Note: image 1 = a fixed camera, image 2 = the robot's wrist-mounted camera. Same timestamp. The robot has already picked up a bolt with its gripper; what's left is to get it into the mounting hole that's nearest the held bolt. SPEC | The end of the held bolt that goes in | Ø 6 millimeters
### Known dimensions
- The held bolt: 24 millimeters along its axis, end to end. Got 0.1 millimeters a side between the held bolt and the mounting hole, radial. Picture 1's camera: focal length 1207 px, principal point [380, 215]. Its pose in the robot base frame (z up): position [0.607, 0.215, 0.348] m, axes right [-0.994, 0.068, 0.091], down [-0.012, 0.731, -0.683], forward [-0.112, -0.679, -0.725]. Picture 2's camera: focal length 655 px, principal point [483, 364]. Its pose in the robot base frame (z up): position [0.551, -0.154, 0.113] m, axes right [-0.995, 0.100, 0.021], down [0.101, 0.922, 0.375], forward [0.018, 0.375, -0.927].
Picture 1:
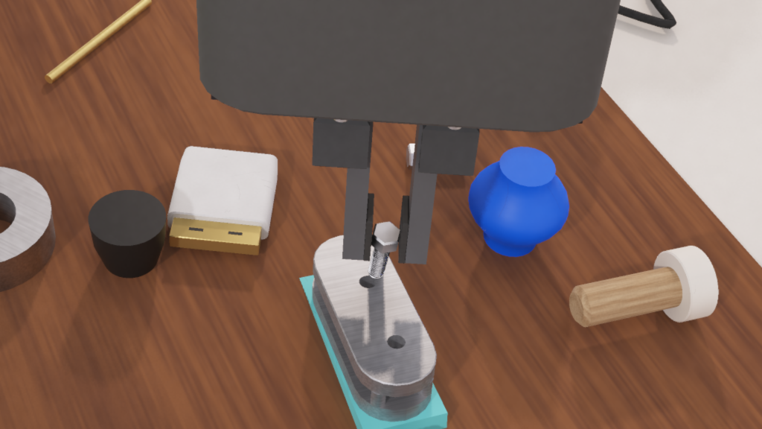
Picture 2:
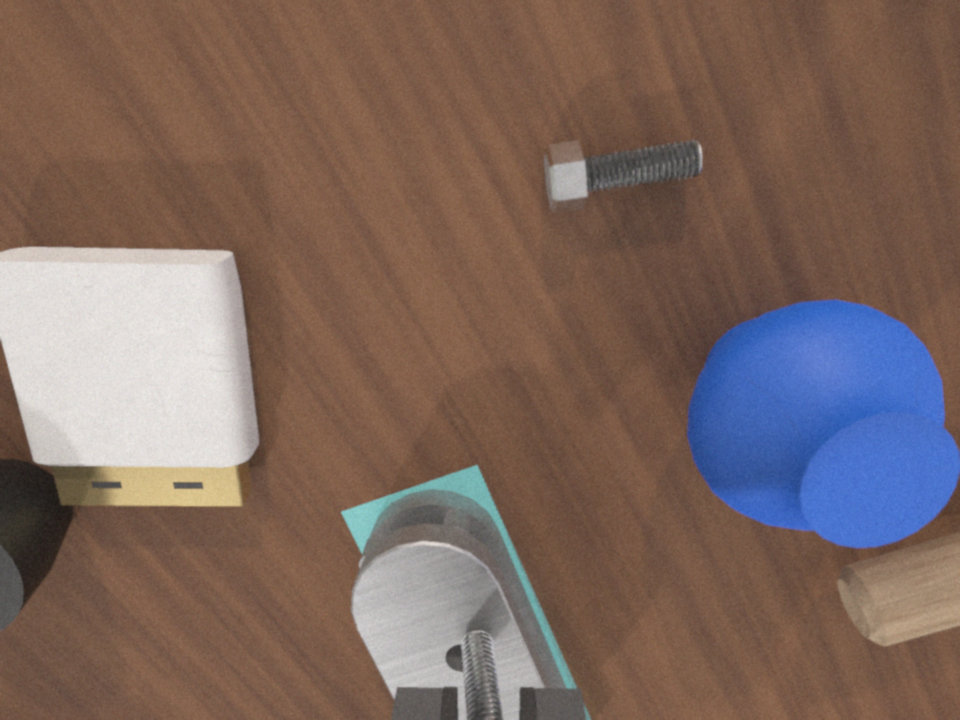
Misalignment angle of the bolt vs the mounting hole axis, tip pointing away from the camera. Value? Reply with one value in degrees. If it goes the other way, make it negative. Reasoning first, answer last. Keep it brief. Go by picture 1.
If it were straight, the bolt would be seen about 45° from end-on
It's seen about 36° from end-on
Its rear end leans 45 - 36 = 9° towards the camera, so its tip points away from the camera
Final answer: 9

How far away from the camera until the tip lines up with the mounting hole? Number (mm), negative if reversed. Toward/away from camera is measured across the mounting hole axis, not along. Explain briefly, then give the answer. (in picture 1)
Picture 1: tip at [375, 272], mounting hole at [367, 281]
Picture 2: tip at [476, 640], mounting hole at [462, 658]
Let g be the gap along the axis, d the offset away from picture 1's camera, and s the offset to the right in picture 1
s ≈ 2.6 mm
In picture 1 it looks 3.7 mm out along the axis: 0.71 g + 0.71 d = 3.7
In picture 2 it looks -3.0 mm out along the axis: 0.66 g - 0.75 d - 0.02 s = -3.0
Solving: g = 0.7 mm, d = 4.5 mm
Final answer: -4.5

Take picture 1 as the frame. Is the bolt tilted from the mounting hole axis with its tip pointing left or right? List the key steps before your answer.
Tip at [375, 272]
20 mm back along its center line: [385, 239]
If it were straight, that would be at [379, 230]
The difference has a component of 6.4 px right
At about 2.9 px/mm, that's 6.4 / 2.9 = 2.2 mm
Its rear end leans asin(2.2 / 20) = 6° that way, so its tip points left
Final answer: Left
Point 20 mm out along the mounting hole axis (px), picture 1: [370, 240]
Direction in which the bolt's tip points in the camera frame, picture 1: [-0.16, 0.60, 0.78]
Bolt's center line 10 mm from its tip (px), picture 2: [482, 690]
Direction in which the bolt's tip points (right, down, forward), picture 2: [-0.10, -0.46, 0.88]
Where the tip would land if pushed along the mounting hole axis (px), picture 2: [476, 638]
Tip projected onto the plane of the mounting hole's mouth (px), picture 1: [375, 273]

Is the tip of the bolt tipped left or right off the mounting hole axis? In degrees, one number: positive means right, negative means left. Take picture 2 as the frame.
-7
